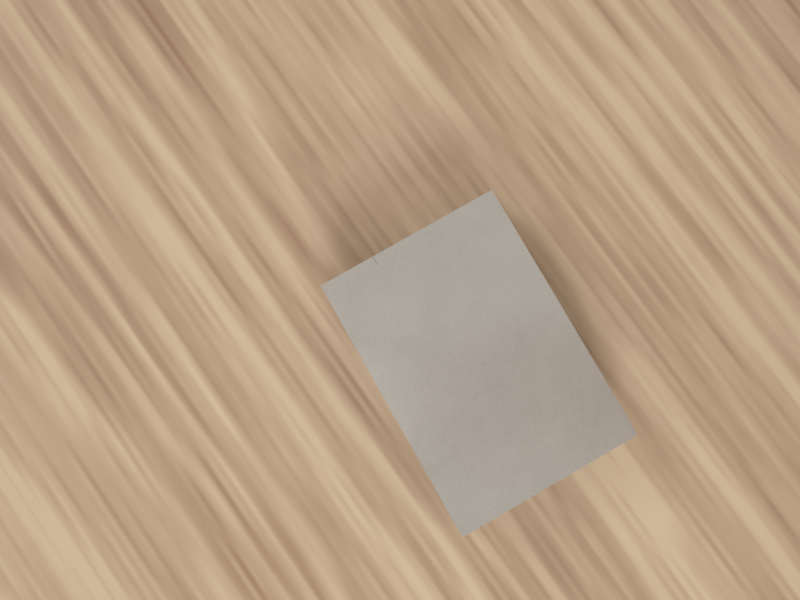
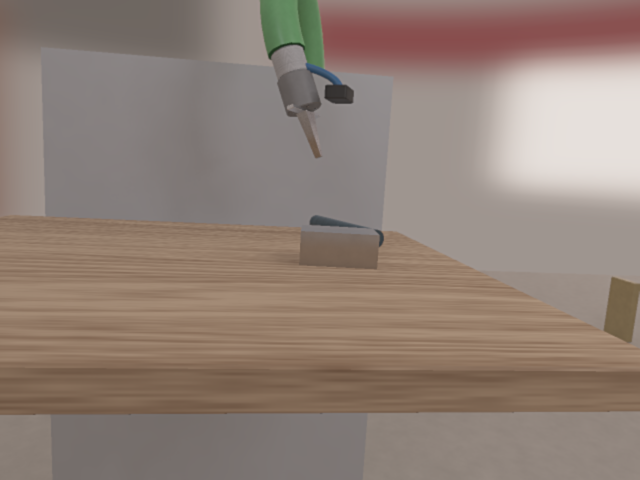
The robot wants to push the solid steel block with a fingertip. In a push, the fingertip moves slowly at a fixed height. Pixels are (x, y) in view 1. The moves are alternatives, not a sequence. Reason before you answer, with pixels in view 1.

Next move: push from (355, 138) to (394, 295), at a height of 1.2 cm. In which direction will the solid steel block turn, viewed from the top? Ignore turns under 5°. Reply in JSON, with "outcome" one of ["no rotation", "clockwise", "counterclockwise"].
Center of mass: (472, 363)
Looking along the push, its line passes 2.0 cm right of the center of mass.
Pushing on the right turns it counterclockwise.
Answer: {"outcome": "counterclockwise"}

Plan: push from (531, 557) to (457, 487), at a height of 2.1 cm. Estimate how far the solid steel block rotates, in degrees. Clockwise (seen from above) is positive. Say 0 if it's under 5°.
Center of mass: (472, 363)
Looking along the push, its line passes 3.4 cm left of the center of mass.
Pushing on the left turns it clockwise.
Answer: 21

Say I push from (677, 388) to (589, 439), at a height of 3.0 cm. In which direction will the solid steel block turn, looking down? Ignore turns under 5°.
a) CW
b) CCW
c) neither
Center of mass: (472, 363)
Looking along the push, its line passes 4.1 cm left of the center of mass.
Pushing on the left turns it clockwise.
Answer: a
